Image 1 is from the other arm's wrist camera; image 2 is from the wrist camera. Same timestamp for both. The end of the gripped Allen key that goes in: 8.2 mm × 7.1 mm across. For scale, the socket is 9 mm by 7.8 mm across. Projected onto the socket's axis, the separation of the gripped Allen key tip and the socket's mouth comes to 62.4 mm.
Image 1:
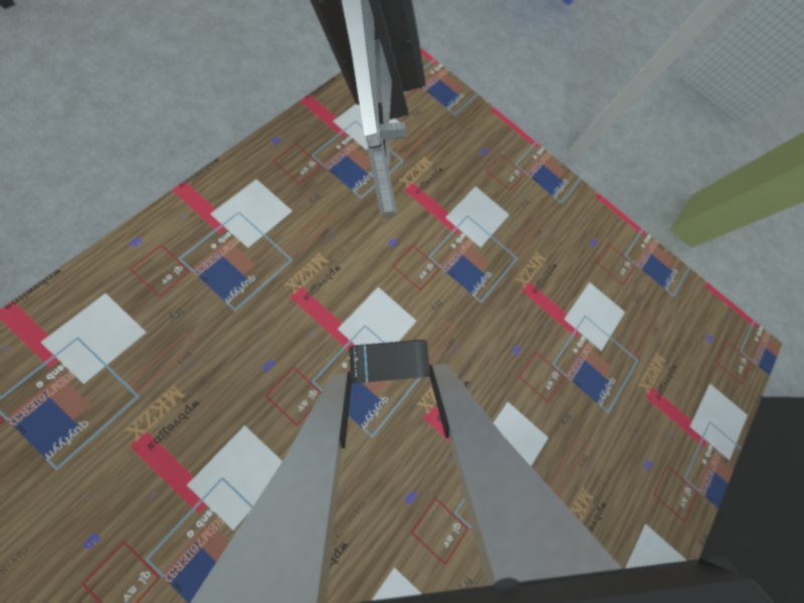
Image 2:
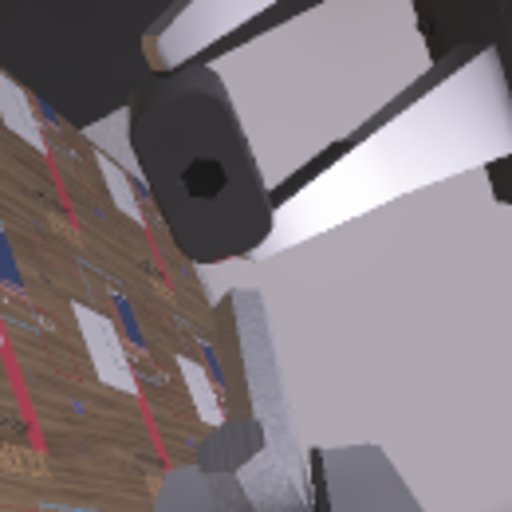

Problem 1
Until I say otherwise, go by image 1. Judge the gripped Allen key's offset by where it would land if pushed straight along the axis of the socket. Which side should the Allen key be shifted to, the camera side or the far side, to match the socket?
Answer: The far side, 2 mm.
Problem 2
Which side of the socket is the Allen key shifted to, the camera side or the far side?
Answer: The camera side, 2 mm.
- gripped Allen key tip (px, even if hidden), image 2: [240, 308]
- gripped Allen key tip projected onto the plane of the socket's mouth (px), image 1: [399, 342]
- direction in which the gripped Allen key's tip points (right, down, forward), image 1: [0.18, 0.96, -0.23]
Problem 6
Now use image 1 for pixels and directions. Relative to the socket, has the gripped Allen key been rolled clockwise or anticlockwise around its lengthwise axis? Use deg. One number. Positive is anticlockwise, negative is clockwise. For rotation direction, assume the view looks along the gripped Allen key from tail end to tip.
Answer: 1
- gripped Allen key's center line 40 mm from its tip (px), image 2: [278, 505]
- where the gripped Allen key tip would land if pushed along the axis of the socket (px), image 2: [207, 150]
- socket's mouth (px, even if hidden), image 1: [388, 343]
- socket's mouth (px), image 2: [204, 178]
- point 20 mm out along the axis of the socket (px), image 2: [212, 222]
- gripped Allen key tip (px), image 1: [388, 215]
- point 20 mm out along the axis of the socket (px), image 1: [385, 301]
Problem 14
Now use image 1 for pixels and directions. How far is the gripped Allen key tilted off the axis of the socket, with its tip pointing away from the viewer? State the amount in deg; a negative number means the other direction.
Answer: -1
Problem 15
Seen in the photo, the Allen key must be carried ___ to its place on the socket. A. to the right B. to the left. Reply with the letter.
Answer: B
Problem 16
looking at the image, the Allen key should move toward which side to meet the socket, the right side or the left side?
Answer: the left side
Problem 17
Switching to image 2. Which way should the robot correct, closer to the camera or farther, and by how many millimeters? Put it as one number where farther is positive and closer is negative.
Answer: +5 mm
